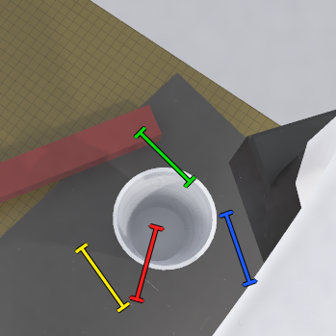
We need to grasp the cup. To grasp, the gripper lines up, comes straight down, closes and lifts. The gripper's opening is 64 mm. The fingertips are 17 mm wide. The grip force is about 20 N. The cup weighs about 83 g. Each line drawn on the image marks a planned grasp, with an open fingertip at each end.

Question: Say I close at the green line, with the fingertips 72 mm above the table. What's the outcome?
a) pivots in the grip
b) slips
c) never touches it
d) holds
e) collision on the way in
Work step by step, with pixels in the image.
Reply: Open fingertips: (140, 132) and (189, 181)
Way in: a finger hits the cup at (193, 177).
Answer: e
